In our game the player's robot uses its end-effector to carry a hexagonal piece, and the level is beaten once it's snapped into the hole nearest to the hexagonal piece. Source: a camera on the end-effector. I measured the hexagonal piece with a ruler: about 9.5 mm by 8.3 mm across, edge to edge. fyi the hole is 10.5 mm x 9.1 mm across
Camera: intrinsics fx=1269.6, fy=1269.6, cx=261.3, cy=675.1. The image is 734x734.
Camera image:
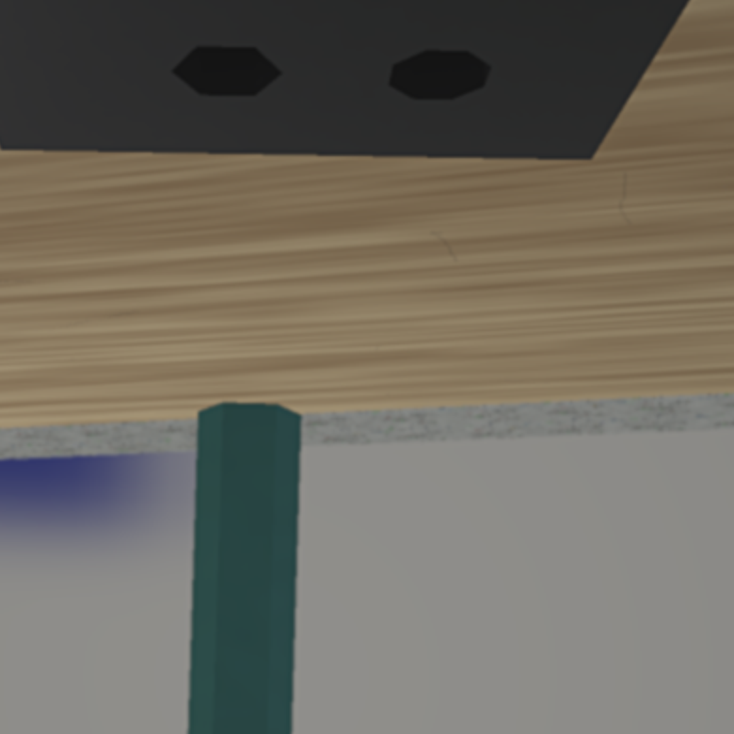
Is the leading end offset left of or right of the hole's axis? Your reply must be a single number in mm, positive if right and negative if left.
2.5
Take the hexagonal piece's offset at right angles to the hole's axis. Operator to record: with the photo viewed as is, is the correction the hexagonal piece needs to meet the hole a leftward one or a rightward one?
Leftward
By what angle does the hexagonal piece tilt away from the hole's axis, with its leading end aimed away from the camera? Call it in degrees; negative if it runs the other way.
-1
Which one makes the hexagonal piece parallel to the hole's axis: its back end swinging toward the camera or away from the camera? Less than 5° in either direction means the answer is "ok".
ok
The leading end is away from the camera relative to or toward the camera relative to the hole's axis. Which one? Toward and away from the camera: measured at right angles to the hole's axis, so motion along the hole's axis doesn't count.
Toward
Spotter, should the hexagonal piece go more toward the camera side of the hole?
No
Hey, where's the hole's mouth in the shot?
(226, 72)
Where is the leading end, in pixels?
(249, 413)
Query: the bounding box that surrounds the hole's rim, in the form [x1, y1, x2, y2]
[173, 46, 279, 96]
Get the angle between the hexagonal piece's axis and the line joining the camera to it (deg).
77°
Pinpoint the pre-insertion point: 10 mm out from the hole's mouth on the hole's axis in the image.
(225, 177)
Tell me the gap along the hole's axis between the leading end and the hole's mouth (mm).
32.3 mm
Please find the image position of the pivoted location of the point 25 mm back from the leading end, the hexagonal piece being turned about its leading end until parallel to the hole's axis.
(246, 685)
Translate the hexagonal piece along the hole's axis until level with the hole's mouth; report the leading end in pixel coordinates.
(254, 65)
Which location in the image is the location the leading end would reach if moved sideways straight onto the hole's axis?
(222, 416)
